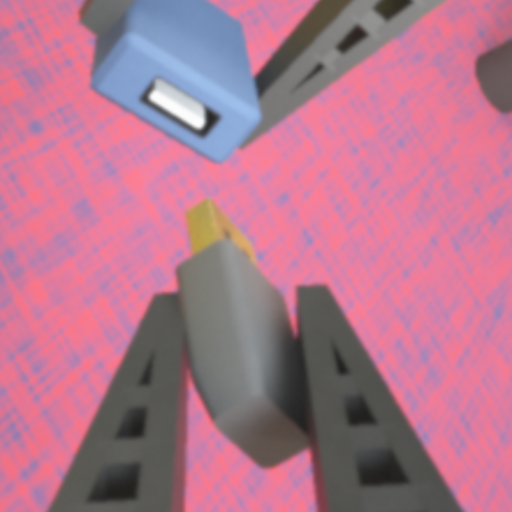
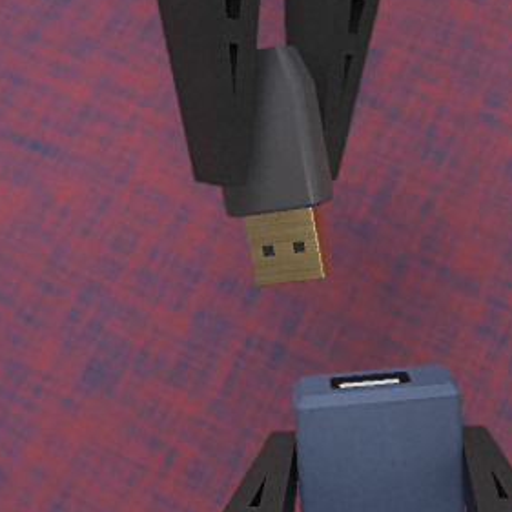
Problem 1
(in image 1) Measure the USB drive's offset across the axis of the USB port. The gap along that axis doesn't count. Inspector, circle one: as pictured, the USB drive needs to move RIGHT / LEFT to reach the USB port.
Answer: Left

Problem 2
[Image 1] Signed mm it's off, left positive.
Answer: -4.6 mm

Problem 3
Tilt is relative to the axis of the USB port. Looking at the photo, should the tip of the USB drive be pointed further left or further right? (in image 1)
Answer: It should be pointed further right.

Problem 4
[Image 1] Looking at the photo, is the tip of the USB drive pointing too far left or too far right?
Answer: It's pointing too far left.

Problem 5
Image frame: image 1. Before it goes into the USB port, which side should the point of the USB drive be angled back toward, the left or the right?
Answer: It should be angled back toward the right.

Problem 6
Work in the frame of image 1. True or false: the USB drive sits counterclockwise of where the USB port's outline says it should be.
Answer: False.

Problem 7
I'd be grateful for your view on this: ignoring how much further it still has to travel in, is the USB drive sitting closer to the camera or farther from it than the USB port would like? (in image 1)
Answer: farther

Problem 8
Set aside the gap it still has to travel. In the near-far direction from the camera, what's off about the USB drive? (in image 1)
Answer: It's too far from the camera.

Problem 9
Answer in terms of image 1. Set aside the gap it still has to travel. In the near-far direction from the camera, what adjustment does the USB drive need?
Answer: Move it nearer the camera.

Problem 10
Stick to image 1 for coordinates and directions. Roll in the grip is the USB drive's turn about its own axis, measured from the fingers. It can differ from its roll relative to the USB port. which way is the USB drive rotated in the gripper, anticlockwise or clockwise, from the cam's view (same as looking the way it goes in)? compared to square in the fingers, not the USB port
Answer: anticlockwise

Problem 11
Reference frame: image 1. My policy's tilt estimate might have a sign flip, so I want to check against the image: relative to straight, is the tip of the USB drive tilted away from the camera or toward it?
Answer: The tip is tilted toward the camera.

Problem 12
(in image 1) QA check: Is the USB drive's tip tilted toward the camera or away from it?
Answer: The tip is tilted 5° toward the camera.

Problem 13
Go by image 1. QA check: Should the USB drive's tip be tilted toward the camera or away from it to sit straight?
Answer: The tip should be tilted 5° away from the camera.
